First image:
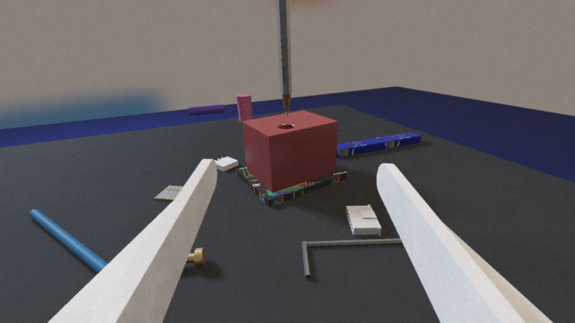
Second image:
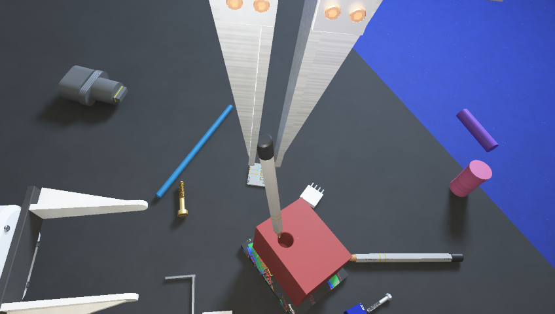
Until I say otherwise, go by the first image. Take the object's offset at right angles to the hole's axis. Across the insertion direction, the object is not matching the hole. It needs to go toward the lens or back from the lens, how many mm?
Back from the lens, 7.3 mm.
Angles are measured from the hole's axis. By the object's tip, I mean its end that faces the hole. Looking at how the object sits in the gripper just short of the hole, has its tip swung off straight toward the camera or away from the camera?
Its tip has swung 11° away from the camera.
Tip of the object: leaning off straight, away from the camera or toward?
Away
